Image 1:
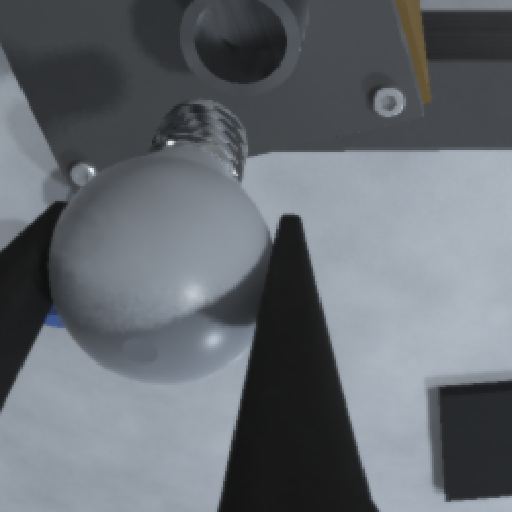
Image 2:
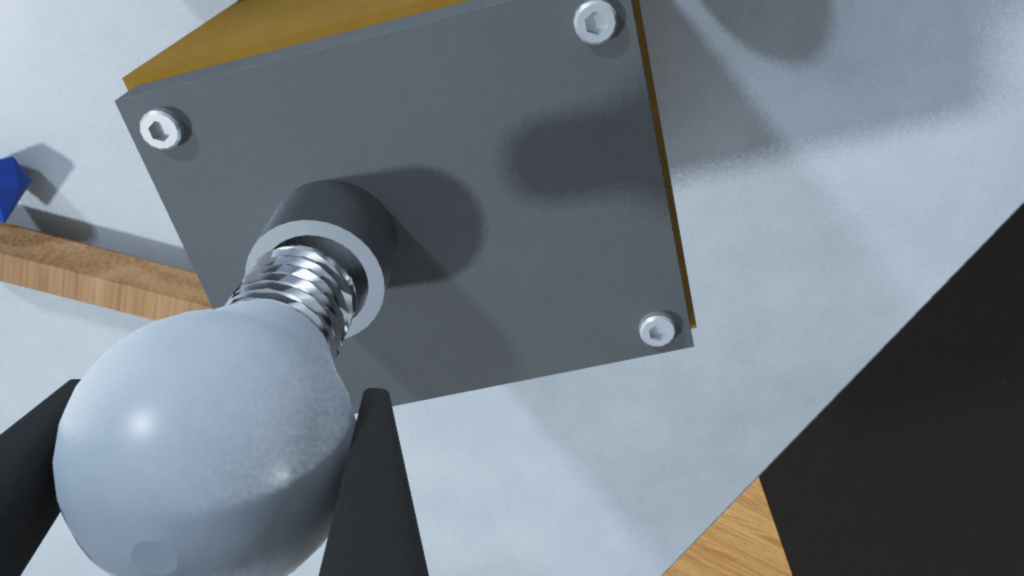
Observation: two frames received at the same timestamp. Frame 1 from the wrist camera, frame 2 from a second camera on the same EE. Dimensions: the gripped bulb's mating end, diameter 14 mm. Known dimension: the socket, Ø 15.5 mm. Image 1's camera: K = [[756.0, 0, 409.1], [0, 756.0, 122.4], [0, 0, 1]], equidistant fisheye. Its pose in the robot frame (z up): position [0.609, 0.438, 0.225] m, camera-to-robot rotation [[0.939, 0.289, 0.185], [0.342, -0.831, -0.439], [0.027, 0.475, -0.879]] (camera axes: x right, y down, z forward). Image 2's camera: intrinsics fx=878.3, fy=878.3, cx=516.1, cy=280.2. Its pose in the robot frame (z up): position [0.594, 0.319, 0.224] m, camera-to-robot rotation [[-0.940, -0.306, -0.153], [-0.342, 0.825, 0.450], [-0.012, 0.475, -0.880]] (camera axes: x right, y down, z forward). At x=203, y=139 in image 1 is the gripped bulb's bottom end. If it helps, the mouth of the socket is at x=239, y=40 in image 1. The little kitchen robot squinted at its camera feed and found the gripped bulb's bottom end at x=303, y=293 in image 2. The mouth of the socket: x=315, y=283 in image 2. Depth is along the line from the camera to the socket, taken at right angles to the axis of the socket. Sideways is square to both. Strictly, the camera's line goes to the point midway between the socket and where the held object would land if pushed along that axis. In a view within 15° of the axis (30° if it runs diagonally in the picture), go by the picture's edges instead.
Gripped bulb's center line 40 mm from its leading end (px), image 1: x=146, y=329
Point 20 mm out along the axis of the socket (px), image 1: x=214, y=95
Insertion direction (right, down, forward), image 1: [-0.03, -0.48, 0.88]
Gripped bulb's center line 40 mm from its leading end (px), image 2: x=171, y=528
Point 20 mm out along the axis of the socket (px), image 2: x=280, y=359
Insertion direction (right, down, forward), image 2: [0.01, -0.48, 0.88]
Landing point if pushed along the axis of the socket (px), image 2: x=331, y=231
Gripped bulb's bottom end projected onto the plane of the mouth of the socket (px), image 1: x=225, y=87
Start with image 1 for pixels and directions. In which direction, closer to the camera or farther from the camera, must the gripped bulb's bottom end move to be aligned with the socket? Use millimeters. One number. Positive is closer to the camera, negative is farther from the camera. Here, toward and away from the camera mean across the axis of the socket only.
8.8
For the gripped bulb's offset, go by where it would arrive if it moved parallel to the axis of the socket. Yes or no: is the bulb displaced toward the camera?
No
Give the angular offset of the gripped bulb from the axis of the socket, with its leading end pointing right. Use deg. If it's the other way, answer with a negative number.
-2.4
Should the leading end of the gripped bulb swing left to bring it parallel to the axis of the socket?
No
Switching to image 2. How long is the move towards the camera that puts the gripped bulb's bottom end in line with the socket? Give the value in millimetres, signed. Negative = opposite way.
-8.9
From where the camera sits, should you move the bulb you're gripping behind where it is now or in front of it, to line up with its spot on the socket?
Behind
